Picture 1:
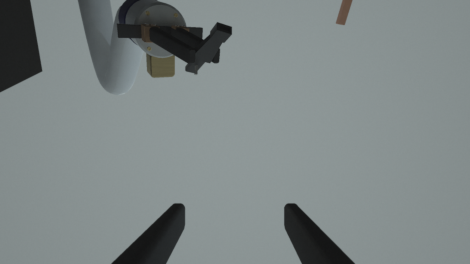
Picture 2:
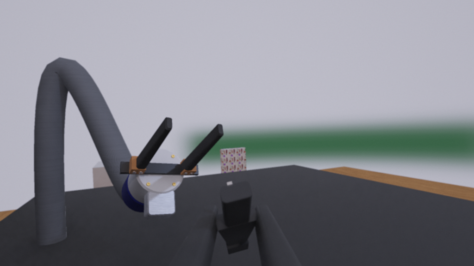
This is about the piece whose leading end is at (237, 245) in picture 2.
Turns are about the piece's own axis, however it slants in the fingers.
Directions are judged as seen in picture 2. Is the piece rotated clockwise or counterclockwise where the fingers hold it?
Counterclockwise

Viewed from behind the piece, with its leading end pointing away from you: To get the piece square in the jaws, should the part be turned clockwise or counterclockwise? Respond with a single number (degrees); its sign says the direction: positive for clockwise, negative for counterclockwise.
15

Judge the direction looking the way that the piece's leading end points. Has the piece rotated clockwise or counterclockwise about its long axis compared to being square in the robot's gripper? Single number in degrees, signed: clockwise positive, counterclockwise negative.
-15
